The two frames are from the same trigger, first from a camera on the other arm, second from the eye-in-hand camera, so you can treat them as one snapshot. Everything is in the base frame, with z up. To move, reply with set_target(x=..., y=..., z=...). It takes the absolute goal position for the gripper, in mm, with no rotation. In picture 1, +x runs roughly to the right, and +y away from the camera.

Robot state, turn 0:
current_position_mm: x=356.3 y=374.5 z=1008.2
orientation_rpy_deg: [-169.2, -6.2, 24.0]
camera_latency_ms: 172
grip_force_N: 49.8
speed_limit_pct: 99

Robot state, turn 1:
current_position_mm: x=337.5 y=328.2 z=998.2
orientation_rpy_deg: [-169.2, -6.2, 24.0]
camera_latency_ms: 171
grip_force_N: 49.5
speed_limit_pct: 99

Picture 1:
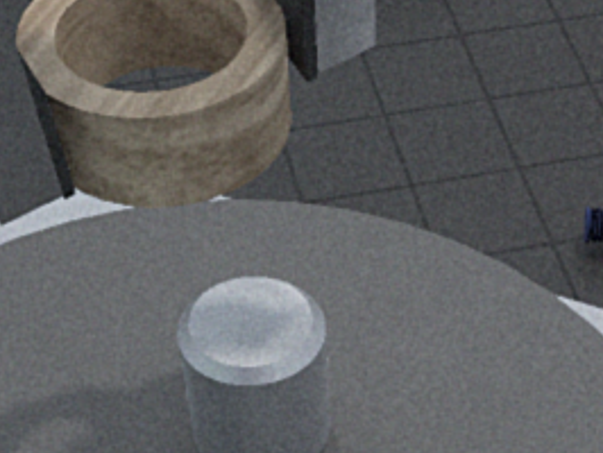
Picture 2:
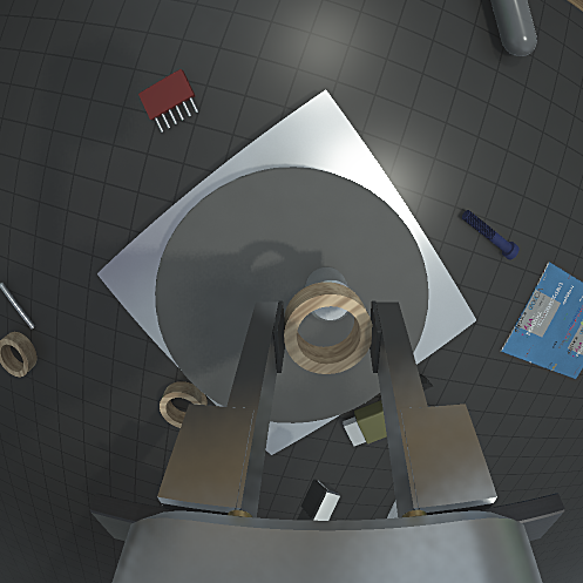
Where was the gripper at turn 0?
x=356.3 y=374.5 z=1008.2
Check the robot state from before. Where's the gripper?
x=337.5 y=328.2 z=998.2
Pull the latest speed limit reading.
99%
